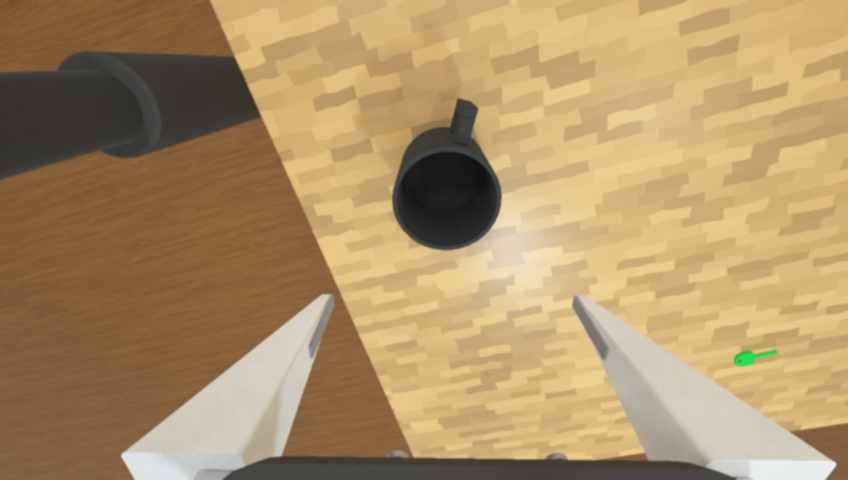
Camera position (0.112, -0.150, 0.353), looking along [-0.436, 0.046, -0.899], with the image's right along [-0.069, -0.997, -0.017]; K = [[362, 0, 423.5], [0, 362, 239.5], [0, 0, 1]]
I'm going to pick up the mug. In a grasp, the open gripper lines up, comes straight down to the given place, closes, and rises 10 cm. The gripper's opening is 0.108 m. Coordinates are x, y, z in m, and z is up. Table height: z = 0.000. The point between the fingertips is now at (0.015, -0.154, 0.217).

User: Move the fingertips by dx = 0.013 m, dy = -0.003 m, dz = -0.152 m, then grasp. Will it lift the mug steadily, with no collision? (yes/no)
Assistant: yes

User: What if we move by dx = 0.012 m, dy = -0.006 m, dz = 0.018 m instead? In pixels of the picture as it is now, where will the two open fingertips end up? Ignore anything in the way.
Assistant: (331, 301) and (606, 302)

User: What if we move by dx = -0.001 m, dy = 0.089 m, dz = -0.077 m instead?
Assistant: (229, 238) and (393, 239)

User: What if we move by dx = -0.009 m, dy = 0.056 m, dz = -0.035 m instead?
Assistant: (253, 280) and (445, 281)

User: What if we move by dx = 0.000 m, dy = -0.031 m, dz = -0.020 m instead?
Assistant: (404, 272) and (621, 273)

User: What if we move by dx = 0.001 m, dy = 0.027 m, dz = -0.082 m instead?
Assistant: (323, 227) and (487, 227)

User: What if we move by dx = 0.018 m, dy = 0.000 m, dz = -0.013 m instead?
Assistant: (333, 250) and (566, 250)

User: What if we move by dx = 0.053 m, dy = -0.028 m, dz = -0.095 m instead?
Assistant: (399, 138) and (573, 137)

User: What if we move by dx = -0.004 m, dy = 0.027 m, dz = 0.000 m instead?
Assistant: (278, 309) and (511, 311)
